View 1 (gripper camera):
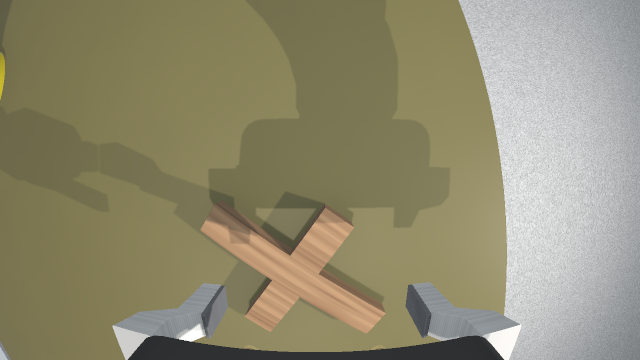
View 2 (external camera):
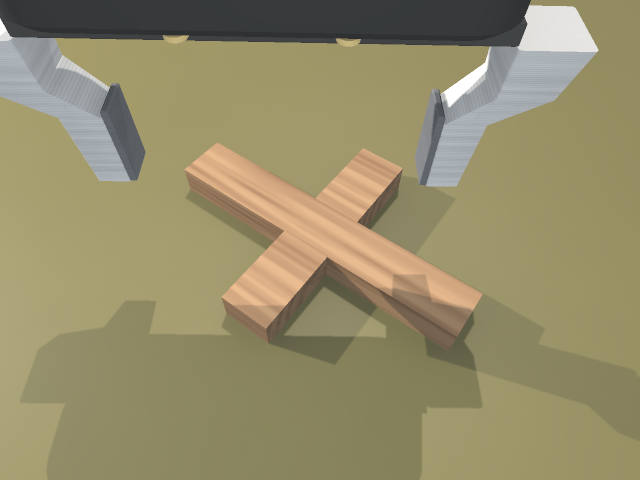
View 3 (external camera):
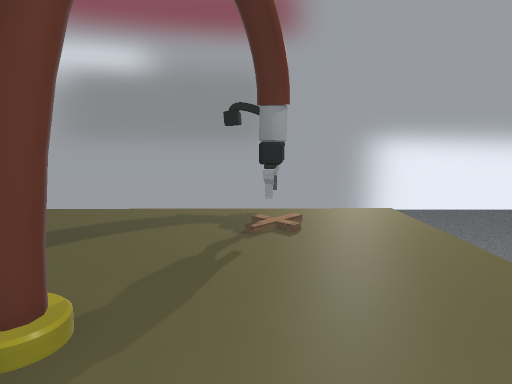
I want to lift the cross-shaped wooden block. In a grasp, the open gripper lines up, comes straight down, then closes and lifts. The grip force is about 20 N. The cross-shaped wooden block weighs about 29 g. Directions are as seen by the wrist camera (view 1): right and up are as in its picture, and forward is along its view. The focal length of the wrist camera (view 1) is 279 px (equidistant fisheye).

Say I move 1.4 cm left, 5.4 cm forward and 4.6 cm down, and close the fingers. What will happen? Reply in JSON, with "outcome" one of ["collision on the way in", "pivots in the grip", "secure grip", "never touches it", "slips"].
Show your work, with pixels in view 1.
Open fingertips: [238, 324] and [358, 326]
Their height above the table: 0.5 cm
Way in: a finger hits the cross-shaped wooden block at [362, 326].
Answer: {"outcome": "collision on the way in"}

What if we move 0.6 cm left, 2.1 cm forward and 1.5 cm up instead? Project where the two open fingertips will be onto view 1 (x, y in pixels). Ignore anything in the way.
[225, 254] and [385, 254]

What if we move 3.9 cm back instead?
[193, 337] and [438, 337]

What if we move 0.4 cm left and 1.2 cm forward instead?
[226, 286] and [391, 286]
